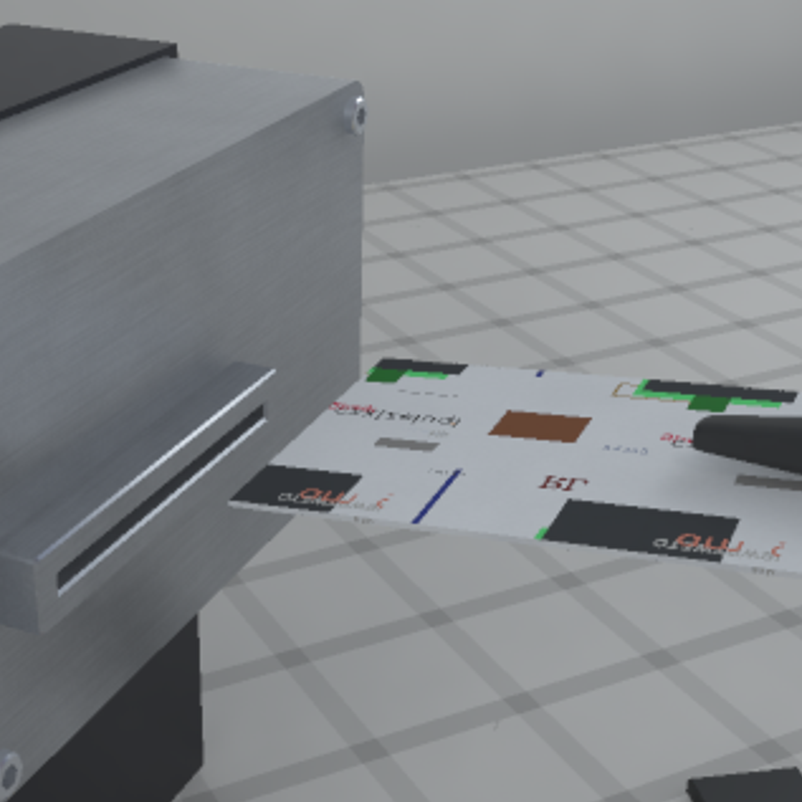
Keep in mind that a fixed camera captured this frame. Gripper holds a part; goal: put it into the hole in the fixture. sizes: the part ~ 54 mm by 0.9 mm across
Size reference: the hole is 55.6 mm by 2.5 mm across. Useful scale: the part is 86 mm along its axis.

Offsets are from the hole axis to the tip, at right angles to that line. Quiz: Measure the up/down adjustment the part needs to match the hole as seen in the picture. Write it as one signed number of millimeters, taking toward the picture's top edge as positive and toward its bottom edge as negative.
-13.4 mm
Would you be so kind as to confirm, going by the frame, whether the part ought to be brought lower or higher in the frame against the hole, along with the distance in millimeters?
Lower, 13.4 mm
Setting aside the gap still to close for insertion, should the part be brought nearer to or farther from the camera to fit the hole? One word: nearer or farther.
nearer
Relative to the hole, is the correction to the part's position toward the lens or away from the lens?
Toward the lens
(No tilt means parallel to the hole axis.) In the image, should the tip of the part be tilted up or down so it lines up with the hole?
up
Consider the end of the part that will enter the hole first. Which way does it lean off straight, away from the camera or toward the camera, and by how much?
Away from the camera, 3°
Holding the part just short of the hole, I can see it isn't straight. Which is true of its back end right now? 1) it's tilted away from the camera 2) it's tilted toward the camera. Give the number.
2
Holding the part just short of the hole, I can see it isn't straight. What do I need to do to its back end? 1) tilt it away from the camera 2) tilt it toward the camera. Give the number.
1
